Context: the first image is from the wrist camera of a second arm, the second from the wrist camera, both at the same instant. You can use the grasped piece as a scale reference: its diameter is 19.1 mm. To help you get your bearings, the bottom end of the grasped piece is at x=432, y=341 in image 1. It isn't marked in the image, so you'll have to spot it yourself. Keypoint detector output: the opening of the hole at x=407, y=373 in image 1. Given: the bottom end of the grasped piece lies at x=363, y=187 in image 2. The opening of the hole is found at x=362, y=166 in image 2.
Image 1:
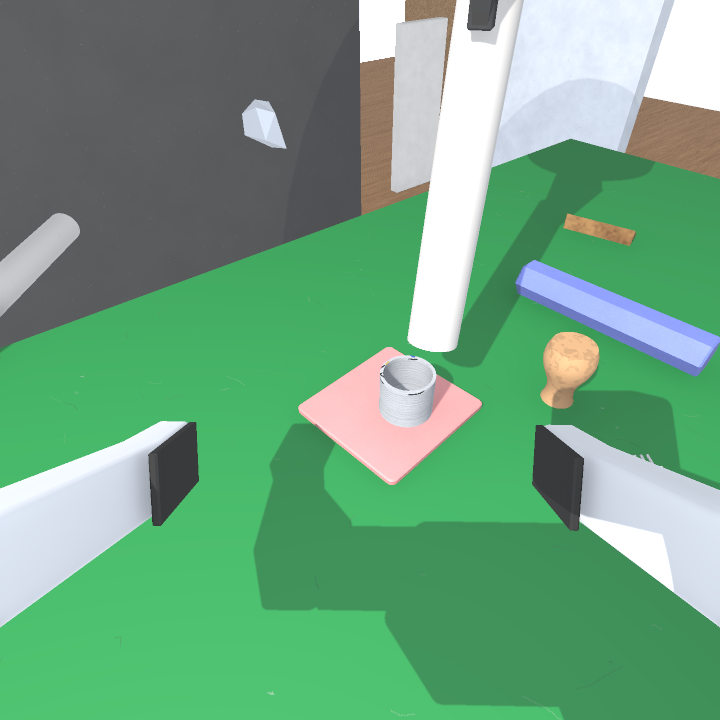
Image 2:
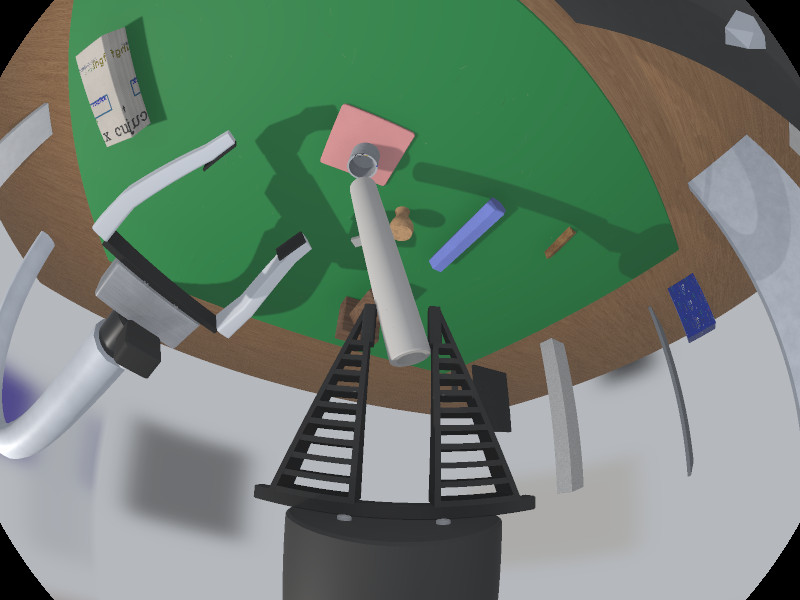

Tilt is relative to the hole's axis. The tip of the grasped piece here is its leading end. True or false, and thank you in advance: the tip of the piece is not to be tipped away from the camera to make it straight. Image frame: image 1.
False

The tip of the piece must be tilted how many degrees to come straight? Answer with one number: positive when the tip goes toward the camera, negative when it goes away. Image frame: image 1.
-16°

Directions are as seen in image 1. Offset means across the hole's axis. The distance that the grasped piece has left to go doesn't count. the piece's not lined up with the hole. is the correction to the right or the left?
to the left

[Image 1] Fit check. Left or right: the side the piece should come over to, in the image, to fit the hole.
Left

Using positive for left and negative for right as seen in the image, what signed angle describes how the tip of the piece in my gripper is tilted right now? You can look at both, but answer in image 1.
4°

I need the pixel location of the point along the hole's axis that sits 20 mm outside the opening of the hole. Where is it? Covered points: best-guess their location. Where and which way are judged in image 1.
x=410, y=334

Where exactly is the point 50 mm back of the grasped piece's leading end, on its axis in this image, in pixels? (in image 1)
x=454, y=207

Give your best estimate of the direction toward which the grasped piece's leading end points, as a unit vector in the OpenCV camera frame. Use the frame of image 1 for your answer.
[-0.09, 0.90, 0.43]

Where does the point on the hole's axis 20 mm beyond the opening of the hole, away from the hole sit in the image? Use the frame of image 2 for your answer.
x=358, y=180

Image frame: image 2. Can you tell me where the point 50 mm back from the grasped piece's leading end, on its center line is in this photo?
x=375, y=233

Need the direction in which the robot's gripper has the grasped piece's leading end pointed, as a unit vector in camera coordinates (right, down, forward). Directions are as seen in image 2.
[-0.24, -0.82, 0.52]

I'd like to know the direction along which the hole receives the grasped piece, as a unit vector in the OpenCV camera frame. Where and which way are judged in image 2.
[0.04, -0.83, 0.55]

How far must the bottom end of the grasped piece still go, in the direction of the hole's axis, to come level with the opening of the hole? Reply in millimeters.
16.8 mm

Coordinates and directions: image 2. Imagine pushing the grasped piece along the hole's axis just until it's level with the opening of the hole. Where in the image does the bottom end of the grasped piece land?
x=365, y=175

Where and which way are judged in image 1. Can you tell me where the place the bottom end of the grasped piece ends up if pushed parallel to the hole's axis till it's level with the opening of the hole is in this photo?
x=428, y=373

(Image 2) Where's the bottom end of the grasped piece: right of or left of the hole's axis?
right
